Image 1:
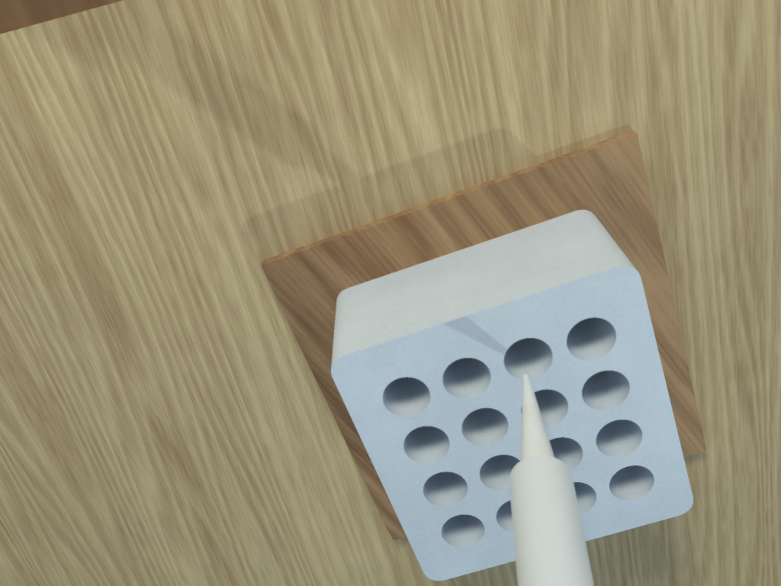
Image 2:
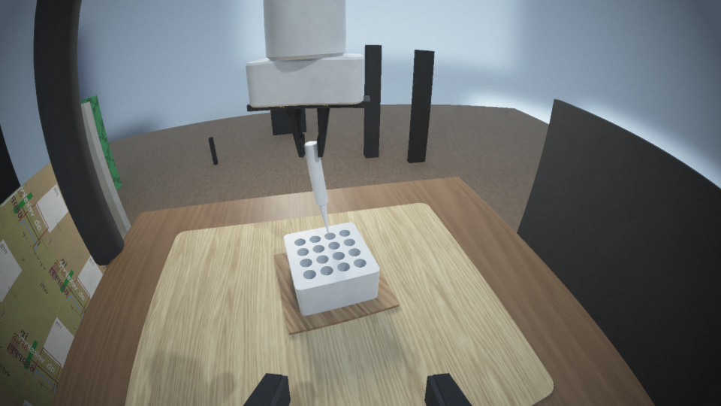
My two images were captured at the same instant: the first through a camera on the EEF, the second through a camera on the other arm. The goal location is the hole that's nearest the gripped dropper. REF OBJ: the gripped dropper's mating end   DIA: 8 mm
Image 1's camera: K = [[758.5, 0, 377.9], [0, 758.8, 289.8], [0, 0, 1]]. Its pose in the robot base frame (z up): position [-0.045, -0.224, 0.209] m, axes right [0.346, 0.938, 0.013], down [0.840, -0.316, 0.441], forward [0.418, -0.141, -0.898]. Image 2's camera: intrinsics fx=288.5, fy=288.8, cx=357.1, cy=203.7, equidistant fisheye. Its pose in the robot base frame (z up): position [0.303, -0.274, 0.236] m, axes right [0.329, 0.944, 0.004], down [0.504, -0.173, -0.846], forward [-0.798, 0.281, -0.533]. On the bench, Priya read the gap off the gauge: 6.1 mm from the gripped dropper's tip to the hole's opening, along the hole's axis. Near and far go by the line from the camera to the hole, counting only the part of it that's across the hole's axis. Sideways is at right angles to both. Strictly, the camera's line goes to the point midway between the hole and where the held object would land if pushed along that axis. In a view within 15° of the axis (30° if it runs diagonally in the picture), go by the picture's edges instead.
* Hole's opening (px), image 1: (528, 359)
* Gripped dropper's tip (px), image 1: (525, 377)
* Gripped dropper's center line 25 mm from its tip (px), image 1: (534, 438)
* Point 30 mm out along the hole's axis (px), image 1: (554, 430)
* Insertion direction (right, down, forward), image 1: [-0.01, -0.44, 0.90]
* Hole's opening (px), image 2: (330, 236)
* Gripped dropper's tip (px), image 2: (328, 232)
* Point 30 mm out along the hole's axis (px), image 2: (328, 213)
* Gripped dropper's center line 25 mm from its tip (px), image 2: (324, 213)
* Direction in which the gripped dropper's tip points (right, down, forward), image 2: [0.10, 0.84, 0.53]
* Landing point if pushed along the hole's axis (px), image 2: (328, 237)
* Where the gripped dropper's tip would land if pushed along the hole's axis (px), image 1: (521, 364)

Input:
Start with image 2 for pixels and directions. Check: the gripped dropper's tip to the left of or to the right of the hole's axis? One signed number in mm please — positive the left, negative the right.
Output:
1.8

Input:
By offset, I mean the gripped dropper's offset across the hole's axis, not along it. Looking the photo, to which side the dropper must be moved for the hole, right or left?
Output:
Right

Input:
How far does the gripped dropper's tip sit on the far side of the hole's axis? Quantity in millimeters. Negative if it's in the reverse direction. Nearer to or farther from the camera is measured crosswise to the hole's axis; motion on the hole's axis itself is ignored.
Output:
-1.3

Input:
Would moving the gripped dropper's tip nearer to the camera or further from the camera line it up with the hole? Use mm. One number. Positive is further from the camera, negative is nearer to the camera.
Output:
1.3

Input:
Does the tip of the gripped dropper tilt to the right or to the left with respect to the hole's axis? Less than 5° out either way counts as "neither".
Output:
Right

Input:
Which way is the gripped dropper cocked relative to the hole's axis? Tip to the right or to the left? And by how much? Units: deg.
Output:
6° right
